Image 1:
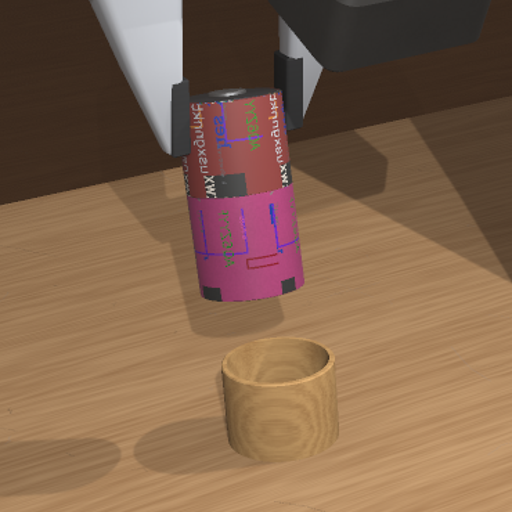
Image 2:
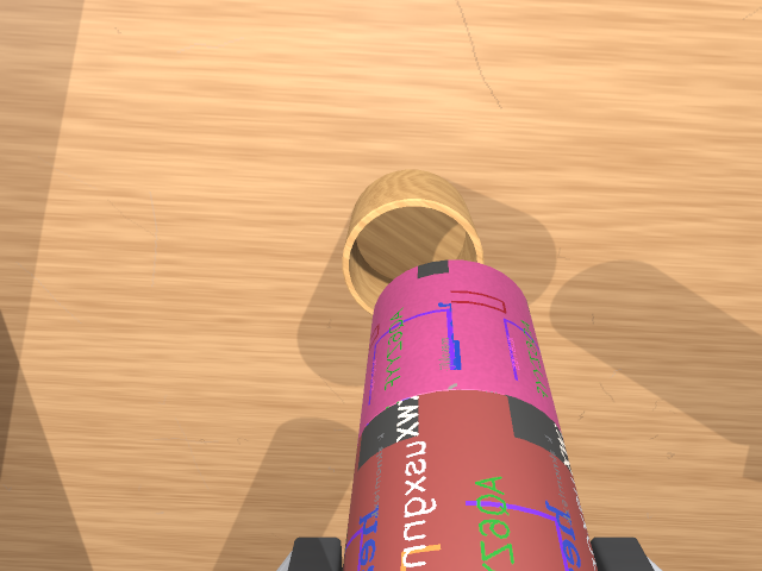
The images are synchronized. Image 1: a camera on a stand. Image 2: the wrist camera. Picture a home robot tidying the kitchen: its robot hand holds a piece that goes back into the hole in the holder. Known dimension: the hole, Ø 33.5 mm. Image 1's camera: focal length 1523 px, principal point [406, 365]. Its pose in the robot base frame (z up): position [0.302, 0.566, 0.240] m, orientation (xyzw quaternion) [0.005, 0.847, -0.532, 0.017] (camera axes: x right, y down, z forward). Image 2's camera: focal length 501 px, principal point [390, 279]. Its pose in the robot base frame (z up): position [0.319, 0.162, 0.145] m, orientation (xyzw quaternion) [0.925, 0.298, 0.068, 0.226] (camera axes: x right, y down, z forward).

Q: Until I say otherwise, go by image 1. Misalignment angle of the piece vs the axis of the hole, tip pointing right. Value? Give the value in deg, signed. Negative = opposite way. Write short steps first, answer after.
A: Tip at [252, 289]
50 mm back along its center line: [232, 131]
If it were straight, that would be at [239, 136]
The difference has a component of 7.5 px left
At about 3.3 px/mm, that's 7.5 / 3.3 = 2.3 mm
Its back end leans asin(2.3 / 50) = 3° that way, so its tip points right
Answer: 3

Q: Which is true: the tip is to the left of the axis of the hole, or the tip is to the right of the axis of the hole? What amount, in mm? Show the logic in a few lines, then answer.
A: Tip at [252, 289], hole at [278, 360]
Gap along the axis ≈ 27.1 mm
Pushed straight in, it lands at [259, 366]
Its miss has a component of 19.0 px left
Scale that way ≈ 3.09 px/mm
Offset = 19.0 / 3.09 = 6.1 mm
Answer: left, 6.1 mm

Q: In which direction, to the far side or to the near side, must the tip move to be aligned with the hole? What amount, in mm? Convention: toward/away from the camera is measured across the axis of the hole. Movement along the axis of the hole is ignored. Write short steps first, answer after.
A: Image 1: tip at [252, 289], hole at [278, 360]
Image 2: tip at [450, 322], hole at [412, 267]
Let g be the gap along the axis, d the offset away from image 1's camera, and s the offset to the right in image 1
s ≈ -6.1 mm
In image 1 it looks 23.0 mm out along the axis: 0.9 g + 0.43 d = 23.0
In image 2 it looks 12.2 mm out along the axis: 0.44 g + 0.75 d - 0.49 s = 12.2
Solving: g = 27.4 mm, d = -3.8 mm
Answer: far side, 3.8 mm

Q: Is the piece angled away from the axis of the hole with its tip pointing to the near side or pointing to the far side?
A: near side
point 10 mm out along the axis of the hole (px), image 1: [275, 332]
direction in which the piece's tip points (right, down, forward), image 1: [0.10, 0.95, 0.28]
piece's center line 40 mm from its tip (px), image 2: [462, 502]
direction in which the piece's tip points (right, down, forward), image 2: [0.05, -0.60, 0.80]
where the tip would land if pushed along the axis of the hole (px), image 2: [440, 266]
